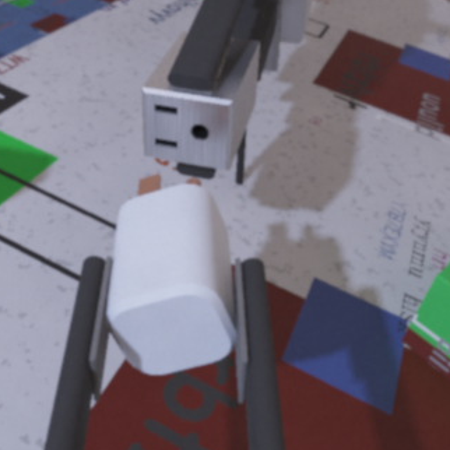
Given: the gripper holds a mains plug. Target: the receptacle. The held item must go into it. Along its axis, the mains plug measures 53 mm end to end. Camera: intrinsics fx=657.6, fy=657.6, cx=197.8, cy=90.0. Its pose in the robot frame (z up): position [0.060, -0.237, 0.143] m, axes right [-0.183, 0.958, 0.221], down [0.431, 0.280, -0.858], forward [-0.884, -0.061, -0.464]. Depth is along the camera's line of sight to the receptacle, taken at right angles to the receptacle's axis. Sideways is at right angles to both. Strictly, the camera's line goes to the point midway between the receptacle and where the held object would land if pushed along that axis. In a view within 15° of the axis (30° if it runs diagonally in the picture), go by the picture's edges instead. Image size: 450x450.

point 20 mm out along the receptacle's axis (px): (162, 165)
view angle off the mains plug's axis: 39°
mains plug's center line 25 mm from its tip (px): (173, 249)
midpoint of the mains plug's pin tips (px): (174, 188)
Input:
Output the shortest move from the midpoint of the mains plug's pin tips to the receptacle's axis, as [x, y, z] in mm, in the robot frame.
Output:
[0.1, -5.2, 6.7]
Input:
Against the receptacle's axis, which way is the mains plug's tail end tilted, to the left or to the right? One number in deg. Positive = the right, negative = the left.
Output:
16
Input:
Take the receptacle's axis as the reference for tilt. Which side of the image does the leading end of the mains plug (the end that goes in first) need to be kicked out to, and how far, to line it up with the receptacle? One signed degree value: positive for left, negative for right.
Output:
-16°
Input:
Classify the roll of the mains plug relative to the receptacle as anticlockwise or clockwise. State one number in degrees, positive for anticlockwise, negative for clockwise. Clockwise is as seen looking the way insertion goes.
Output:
20
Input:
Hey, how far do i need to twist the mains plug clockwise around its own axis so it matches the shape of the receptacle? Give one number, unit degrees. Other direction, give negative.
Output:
20
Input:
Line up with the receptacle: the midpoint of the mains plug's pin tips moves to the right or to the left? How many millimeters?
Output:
left, 6 mm
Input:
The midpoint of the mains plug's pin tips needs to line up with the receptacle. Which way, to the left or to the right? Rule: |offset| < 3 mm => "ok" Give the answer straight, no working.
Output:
left
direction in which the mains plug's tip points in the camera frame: [-0.02, -0.50, 0.86]
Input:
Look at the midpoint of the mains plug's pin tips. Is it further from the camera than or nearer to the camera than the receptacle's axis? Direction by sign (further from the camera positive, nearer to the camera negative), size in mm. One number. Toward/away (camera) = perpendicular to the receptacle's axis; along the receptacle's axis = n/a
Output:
6
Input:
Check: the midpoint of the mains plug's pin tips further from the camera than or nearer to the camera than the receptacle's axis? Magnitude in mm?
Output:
further, 6 mm
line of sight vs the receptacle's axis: 36°
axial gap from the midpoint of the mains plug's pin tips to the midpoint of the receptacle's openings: 20 mm
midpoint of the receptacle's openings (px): (181, 129)
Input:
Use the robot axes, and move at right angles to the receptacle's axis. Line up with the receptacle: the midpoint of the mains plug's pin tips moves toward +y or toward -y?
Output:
-y
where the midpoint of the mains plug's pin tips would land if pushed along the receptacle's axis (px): (192, 151)
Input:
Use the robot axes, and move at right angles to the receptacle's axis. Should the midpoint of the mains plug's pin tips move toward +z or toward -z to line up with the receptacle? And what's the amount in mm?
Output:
+z, 7 mm
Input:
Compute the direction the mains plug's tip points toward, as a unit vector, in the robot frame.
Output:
[-0.98, -0.21, 0.02]
